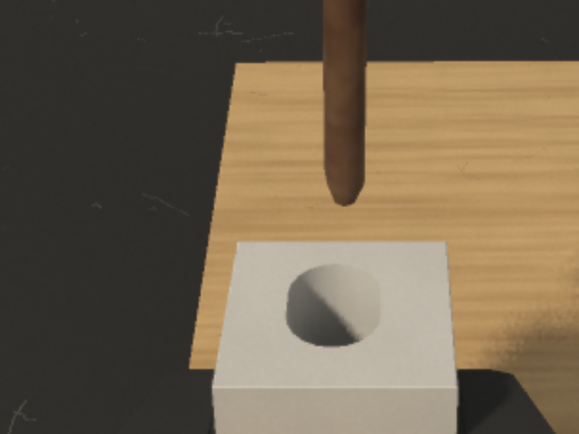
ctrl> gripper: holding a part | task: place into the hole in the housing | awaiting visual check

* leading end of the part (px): [343, 193]
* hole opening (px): [334, 303]
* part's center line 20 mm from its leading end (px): [344, 88]
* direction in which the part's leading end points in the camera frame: [-0.02, 0.86, 0.50]
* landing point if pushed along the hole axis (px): [343, 195]
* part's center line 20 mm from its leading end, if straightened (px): [341, 83]
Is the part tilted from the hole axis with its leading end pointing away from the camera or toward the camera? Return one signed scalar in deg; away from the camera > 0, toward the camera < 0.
4
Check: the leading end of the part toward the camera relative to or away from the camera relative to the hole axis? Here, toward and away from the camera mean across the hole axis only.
away
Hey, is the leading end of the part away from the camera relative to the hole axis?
yes
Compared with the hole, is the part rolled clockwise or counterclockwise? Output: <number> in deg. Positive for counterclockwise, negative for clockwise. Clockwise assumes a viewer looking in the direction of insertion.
9
